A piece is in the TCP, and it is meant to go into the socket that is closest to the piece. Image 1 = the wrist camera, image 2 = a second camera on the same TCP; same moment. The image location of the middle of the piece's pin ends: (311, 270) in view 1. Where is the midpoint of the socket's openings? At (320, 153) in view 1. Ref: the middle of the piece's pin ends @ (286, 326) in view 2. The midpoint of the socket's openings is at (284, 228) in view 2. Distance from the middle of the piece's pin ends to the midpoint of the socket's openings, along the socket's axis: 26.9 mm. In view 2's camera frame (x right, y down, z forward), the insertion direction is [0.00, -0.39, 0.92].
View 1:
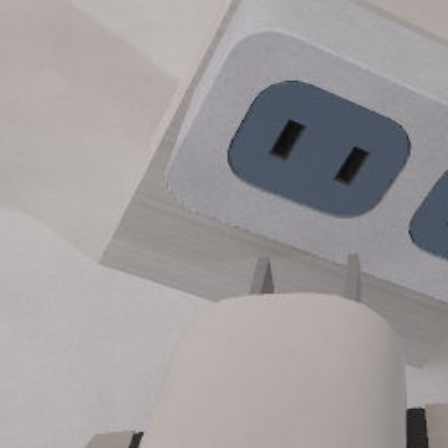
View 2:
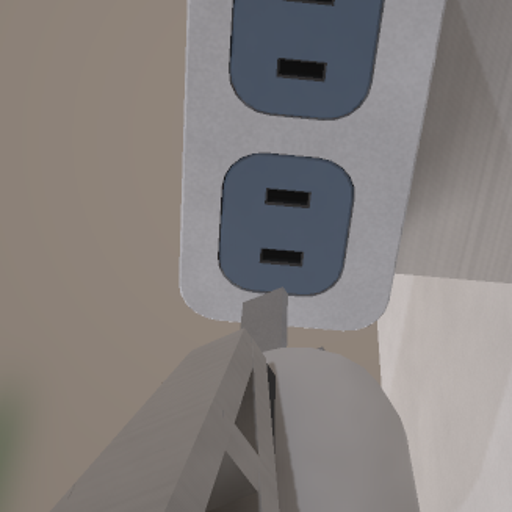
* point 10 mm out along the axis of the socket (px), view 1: (318, 189)
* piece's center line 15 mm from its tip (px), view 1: (296, 359)
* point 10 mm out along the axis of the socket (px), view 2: (283, 259)
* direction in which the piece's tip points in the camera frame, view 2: [-0.01, -0.46, 0.89]
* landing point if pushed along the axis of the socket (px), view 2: (290, 229)
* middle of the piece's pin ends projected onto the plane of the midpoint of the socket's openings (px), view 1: (317, 157)
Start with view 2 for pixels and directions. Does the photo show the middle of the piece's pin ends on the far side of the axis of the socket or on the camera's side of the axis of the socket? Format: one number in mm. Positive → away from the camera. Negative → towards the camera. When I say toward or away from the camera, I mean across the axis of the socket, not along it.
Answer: 0
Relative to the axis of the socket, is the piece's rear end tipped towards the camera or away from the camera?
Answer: away
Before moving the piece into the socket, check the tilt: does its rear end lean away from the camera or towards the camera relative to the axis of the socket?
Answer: away
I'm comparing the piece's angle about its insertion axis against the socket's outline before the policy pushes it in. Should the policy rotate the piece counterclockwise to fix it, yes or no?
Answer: No.
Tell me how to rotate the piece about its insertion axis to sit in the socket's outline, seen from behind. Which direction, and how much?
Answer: Clockwise, 32.3 degrees
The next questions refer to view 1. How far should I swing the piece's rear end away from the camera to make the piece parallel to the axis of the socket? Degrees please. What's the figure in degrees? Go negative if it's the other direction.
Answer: +1.0
